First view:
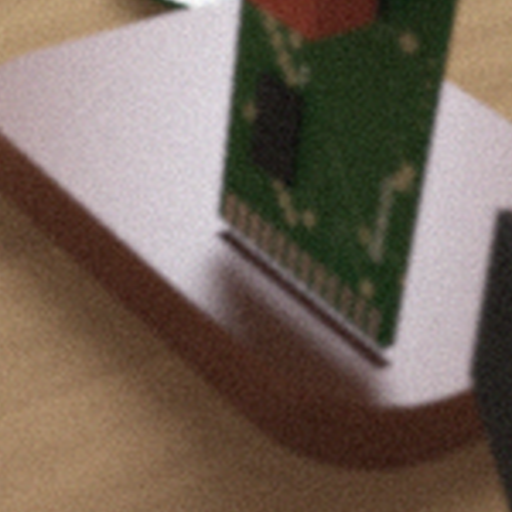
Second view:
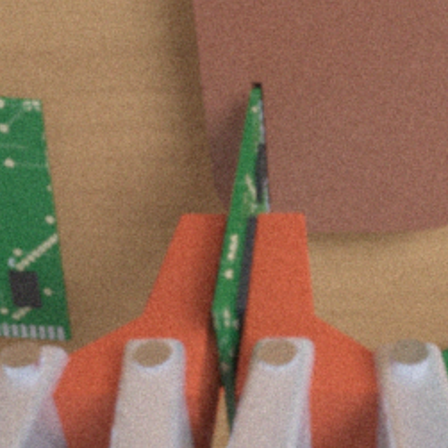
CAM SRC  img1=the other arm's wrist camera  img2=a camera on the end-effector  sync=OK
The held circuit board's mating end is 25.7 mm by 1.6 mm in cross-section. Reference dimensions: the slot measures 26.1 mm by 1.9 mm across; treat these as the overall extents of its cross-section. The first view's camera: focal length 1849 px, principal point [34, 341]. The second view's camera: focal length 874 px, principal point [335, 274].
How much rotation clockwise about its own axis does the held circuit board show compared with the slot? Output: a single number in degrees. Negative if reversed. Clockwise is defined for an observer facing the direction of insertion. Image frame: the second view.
0
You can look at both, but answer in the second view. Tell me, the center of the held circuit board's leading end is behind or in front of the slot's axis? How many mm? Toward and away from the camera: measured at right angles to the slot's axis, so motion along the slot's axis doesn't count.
0.0 mm
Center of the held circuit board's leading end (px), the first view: [301, 280]
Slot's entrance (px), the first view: [299, 296]
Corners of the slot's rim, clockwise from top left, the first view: [212, 233], [227, 227], [395, 364], [378, 371]
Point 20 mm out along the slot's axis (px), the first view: [324, 118]
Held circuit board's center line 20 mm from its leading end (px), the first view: [327, 100]
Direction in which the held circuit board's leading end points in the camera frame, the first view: [-0.03, 0.79, 0.61]
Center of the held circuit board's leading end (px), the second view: [260, 153]
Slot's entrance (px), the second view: [261, 148]
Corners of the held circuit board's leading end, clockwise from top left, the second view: [250, 88], [260, 88], [268, 212], [260, 212]
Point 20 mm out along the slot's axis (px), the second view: [253, 208]
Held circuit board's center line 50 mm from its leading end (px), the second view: [235, 338]
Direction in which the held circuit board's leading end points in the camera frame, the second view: [0.00, -0.61, 0.79]
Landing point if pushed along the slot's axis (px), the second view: [261, 148]
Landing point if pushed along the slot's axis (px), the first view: [299, 296]
